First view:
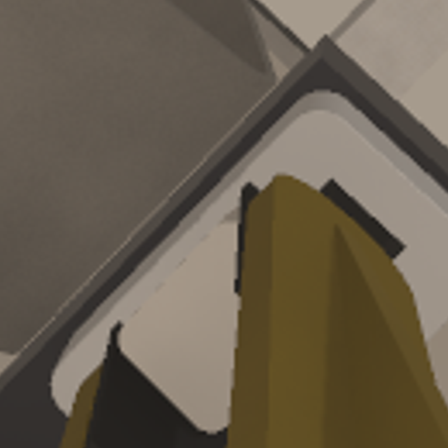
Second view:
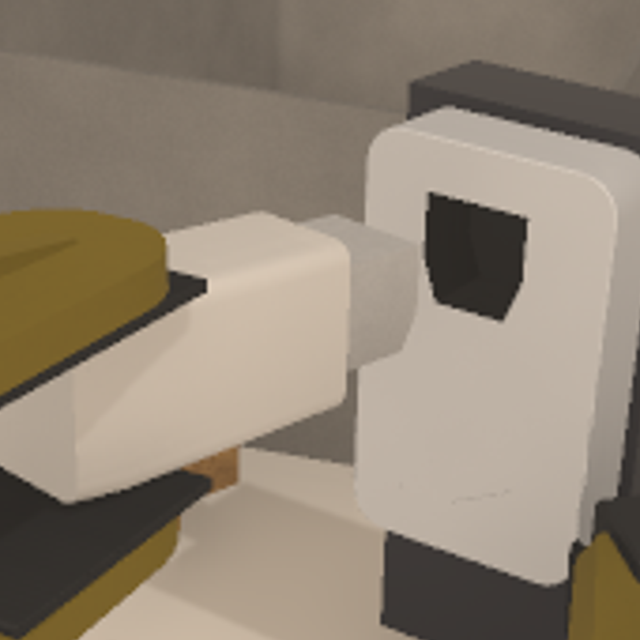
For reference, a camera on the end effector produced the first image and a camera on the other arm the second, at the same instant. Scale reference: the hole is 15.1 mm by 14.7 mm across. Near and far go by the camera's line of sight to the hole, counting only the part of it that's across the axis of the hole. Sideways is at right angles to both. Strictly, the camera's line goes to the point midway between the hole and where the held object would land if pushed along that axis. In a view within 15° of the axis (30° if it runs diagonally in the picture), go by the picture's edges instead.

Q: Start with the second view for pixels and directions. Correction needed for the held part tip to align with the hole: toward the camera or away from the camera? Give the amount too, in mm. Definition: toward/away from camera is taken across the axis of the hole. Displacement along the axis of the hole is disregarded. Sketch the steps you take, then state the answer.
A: The second view: tip at (375, 285), hole at (473, 259)
The first view: tip at (298, 257), hole at (332, 249)
Let g be the gap along the axis, d the offset away from the second view's camera, and s the offset downward in the second view
s ≈ -3.2 mm
In the second view it looks 11.9 mm out along the axis: 0.56 g + 0.83 d + 0.01 s = 11.9
In the first view it looks -4.4 mm across the axis (right is positive): -1.0 d + 0.04 s = -4.4
Solving: g = 15.0 mm, d = 4.3 mm
Answer: Toward, 4.3 mm
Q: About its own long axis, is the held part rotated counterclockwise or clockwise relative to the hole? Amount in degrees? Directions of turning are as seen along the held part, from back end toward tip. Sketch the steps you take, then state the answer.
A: Across its tip, its midline runs from (372, 339) to (378, 228)
Matched to the hole, that would run from (372, 338) to (379, 229)
So it's rolled about 1° counterclockwise
Answer: Counterclockwise, 1 deg
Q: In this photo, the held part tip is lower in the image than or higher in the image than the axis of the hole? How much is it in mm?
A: Higher, 3.2 mm
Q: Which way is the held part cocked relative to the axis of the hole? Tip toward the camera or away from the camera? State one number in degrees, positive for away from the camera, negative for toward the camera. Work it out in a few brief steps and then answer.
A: Tip at (375, 285)
30 mm back along its center line: (180, 345)
If it were straight, that would be at (221, 369)
The difference has a component of 25.8 px away from the camera
At about 6.8 px/mm, that's 25.8 / 6.8 = 3.8 mm
Its back end leans asin(3.8 / 30) = 7° that way, so its tip points toward the camera
Answer: -7
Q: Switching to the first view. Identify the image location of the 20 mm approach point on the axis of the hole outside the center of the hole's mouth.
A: (327, 294)
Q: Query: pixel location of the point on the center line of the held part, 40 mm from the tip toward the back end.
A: (237, 311)
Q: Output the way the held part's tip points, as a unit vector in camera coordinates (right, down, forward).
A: [0.18, -0.02, 0.98]
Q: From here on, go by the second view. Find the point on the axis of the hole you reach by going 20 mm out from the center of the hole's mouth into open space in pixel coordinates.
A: (391, 306)
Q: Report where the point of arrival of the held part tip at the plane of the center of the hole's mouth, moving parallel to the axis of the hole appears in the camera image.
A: (437, 251)
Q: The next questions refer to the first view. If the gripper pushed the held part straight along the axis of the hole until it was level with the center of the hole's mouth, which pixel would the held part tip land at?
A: (303, 225)
